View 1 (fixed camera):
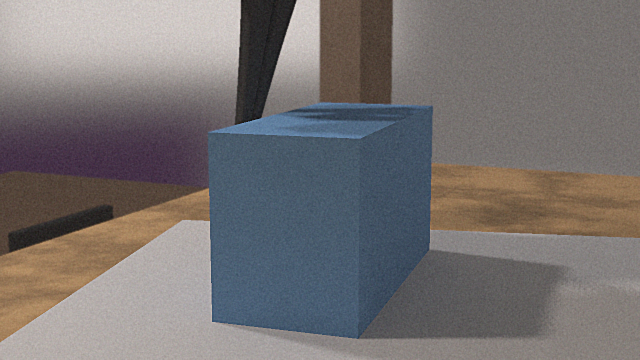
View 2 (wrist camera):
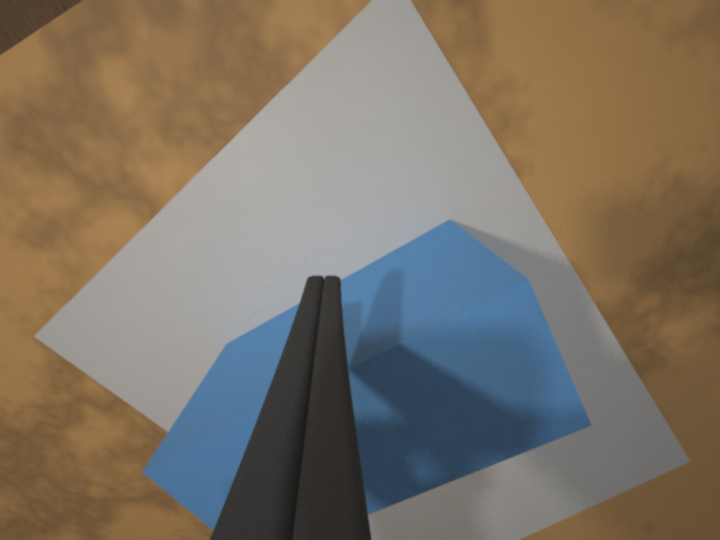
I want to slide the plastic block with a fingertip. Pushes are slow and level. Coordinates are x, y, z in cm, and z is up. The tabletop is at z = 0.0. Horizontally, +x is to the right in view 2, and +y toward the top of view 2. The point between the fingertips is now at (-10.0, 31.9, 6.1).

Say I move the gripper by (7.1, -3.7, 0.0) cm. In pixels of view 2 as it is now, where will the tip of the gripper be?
(527, 373)

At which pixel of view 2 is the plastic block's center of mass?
(360, 373)

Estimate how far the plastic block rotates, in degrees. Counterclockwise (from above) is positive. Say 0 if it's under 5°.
-33
